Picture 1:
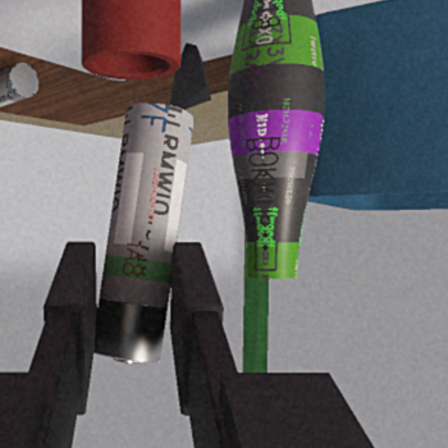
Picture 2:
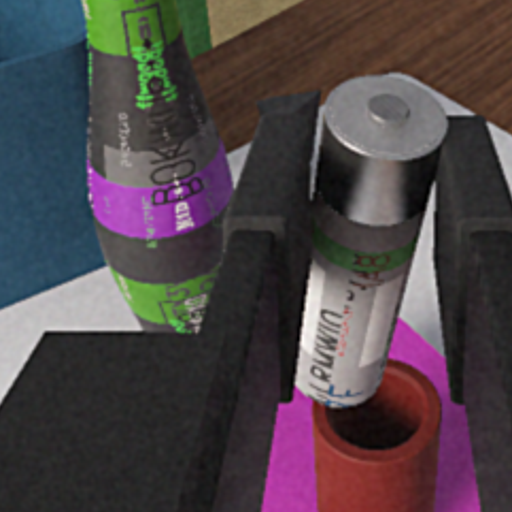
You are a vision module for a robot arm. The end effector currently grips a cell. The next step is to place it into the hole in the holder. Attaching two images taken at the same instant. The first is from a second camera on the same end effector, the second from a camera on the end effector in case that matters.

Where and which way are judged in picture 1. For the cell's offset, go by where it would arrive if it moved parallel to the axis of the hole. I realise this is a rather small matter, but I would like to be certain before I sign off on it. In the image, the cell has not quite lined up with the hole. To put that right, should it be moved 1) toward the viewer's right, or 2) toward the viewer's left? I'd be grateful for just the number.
2

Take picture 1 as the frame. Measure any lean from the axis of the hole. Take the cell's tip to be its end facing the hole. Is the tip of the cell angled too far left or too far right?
Too far right

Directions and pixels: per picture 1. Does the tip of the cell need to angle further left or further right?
Further left

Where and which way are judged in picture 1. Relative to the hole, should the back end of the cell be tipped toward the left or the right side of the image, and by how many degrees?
Toward the right side, 8 degrees

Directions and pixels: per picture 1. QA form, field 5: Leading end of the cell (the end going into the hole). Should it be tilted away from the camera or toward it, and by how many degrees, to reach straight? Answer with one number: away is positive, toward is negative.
-6°
